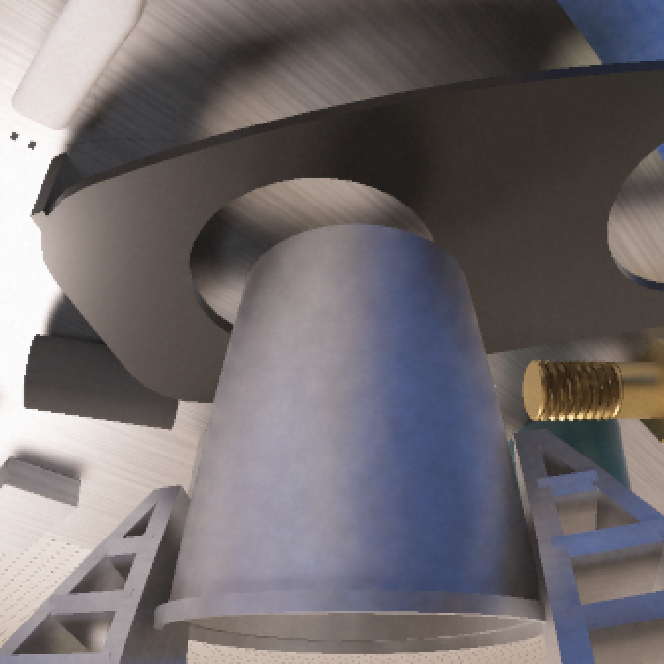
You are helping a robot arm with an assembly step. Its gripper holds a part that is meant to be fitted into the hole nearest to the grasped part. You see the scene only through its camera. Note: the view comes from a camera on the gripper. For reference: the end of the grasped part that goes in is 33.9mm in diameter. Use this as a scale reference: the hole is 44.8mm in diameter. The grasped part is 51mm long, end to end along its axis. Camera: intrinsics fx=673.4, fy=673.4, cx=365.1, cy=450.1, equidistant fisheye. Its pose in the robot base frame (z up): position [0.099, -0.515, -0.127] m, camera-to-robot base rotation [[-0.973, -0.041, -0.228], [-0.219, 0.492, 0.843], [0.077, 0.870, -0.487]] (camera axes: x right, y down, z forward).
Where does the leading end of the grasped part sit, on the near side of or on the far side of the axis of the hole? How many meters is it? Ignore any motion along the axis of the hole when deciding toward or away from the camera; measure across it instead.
near side, 0.011 m
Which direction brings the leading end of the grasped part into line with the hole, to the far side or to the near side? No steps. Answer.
far side
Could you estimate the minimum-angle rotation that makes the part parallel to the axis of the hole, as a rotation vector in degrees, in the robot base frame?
[8, -3, 0]
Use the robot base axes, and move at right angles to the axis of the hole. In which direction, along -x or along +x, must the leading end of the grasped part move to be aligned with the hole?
+x
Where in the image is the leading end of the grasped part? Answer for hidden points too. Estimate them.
[356, 296]
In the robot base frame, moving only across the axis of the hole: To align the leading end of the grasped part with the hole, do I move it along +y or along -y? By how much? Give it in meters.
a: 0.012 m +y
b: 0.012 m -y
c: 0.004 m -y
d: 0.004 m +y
a
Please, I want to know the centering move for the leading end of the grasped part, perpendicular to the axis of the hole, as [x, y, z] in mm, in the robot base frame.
[4.4, 12.0, 0.0]
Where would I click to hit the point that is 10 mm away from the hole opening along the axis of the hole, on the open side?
[314, 318]
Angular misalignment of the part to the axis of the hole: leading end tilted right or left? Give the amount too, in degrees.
right, 4.3°
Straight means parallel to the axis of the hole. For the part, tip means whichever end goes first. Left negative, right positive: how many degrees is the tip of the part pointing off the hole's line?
4.3°
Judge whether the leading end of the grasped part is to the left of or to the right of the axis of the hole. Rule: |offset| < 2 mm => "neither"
right
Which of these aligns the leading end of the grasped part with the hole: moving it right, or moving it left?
left
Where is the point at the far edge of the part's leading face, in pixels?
[358, 352]
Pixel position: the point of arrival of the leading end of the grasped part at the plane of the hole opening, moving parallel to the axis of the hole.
[350, 230]
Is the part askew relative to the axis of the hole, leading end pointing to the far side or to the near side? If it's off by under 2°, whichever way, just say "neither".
near side
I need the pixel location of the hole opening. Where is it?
[313, 276]
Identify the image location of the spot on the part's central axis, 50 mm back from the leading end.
[356, 634]
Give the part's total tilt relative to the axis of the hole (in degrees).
8.6°
